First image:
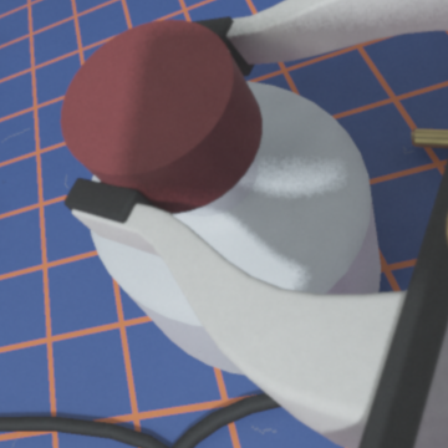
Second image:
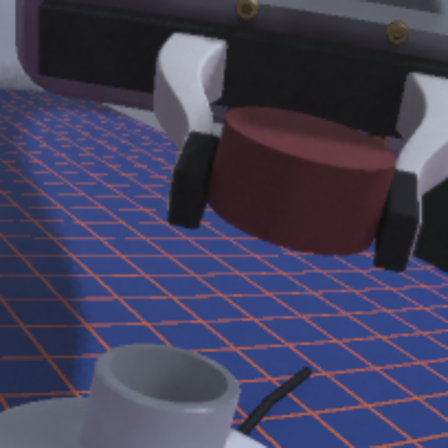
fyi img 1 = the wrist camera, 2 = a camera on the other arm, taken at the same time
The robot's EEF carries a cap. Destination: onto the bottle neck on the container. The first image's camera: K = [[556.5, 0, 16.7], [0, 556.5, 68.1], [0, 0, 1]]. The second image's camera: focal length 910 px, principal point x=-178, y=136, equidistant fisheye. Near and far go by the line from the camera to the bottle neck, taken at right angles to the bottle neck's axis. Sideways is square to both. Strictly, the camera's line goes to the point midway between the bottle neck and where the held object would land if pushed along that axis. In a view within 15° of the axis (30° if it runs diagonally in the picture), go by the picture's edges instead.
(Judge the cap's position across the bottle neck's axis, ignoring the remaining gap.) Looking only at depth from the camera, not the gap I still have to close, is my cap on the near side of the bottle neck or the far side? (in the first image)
It's on the near side.
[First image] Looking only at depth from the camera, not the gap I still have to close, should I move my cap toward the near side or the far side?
Toward the far side.
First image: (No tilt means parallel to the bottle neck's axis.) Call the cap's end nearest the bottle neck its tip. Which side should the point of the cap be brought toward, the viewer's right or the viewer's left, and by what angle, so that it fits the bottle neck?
The viewer's left, 7°
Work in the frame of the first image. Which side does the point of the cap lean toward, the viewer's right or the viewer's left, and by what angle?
The viewer's right, 7°
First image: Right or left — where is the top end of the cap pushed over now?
It is pushed over to the left.
